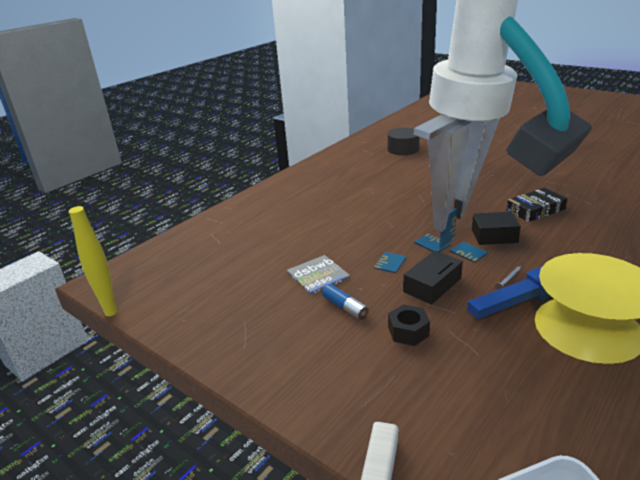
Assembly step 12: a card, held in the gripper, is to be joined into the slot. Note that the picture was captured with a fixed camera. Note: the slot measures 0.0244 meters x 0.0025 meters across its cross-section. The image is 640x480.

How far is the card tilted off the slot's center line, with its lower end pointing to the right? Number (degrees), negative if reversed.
0
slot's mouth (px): x=445, y=268
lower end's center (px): x=447, y=243
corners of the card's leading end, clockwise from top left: x=439, y=248, x=453, y=237, x=454, y=238, x=441, y=249
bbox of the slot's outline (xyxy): [437, 262, 453, 274]
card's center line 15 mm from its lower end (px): x=448, y=229
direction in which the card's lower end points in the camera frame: [0.06, 0.86, 0.51]
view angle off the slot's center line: 56°
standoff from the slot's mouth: 28.3 mm
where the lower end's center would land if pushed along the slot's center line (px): x=445, y=268
